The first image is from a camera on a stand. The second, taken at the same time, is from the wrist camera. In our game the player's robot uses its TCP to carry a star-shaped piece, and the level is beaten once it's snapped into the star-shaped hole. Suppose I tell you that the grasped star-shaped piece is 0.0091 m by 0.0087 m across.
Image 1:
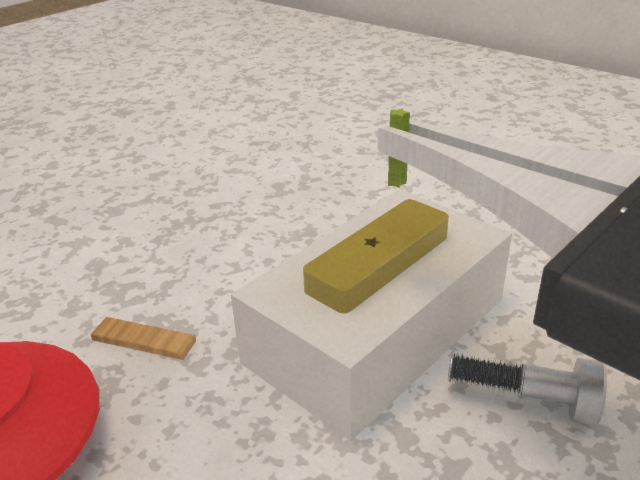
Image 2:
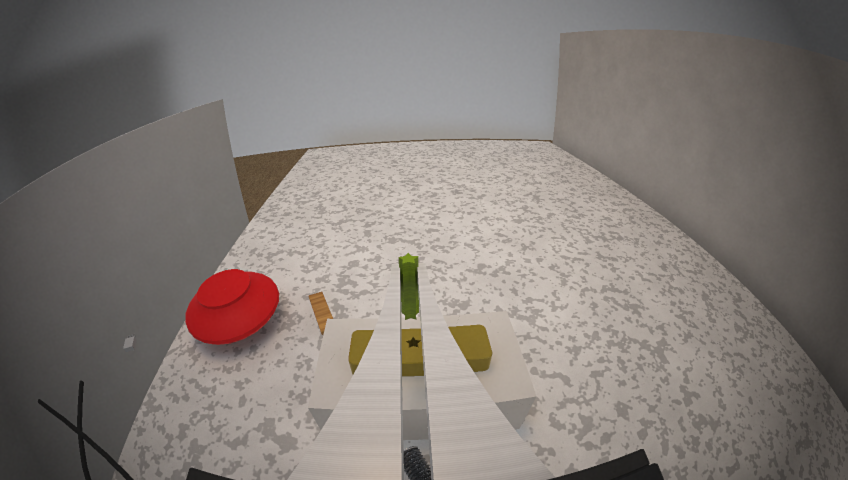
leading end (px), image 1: (396, 183)
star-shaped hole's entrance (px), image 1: (371, 241)
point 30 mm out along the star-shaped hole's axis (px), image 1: (372, 191)
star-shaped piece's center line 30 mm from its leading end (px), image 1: (398, 124)
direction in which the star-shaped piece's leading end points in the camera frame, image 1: [0.02, 0.83, 0.55]
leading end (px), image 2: (410, 314)
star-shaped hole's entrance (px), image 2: (413, 342)
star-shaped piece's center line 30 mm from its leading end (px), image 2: (408, 268)
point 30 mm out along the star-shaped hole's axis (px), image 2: (412, 308)
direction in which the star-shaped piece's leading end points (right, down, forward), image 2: [0.02, 0.86, 0.50]
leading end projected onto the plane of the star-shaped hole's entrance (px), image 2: (412, 360)
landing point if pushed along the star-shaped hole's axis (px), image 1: (393, 253)

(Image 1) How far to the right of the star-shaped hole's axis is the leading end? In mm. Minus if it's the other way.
11.3

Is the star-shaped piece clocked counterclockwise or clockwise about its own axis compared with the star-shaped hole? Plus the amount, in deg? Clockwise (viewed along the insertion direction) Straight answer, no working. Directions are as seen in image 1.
0°

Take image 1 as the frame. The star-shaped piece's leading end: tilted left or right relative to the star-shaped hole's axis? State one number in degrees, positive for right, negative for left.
0

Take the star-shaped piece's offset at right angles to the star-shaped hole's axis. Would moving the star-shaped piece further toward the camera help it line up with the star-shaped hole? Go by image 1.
No

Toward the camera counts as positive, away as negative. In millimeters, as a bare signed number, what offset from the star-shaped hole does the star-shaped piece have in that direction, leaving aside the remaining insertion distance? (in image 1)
9.9
